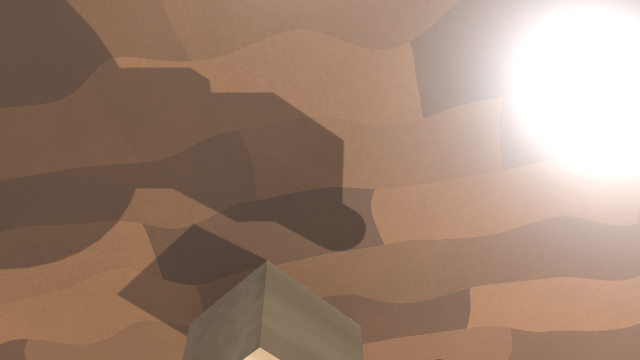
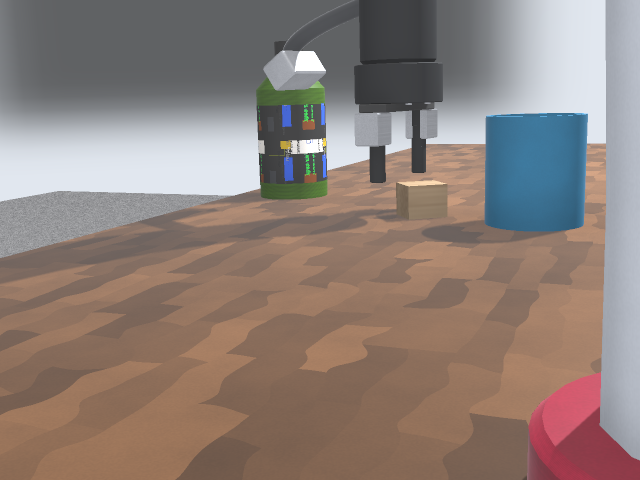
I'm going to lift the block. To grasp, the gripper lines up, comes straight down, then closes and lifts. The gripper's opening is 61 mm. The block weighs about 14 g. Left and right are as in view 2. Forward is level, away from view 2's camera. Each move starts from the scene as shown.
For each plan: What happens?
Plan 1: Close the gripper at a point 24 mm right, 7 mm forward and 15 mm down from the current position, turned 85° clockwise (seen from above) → It slips out as the fingers close.
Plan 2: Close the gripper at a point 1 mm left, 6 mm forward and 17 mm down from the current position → It slips out as the fingers close.
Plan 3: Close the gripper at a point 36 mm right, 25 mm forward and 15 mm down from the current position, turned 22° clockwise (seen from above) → A finger hits the block on the way in.
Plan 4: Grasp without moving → The fingers miss it, and close on air.
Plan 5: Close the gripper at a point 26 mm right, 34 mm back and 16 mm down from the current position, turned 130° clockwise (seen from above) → A finger hits the block on the way in.
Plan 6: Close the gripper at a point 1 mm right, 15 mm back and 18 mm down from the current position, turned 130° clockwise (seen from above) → It's held firmly, and lifts cleanly.
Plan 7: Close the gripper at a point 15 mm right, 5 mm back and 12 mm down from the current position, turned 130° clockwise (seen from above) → It's held firmly, and lifts cleanly.
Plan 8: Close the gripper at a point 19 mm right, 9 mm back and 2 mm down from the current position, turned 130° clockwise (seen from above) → The fingers miss it, and close on air.
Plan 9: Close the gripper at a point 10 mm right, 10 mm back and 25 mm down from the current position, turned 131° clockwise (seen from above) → It's held firmly, and lifts cleanly.
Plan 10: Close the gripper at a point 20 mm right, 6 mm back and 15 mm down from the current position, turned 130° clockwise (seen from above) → It's held firmly, and lifts cleanly.
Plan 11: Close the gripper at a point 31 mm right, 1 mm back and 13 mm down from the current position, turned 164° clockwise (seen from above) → It slips out as the fingers close.
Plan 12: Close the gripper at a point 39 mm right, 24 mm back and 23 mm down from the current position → The body of the gripper hits the mug on the way in.
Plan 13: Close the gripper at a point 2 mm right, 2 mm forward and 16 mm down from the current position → It slips out as the fingers close.
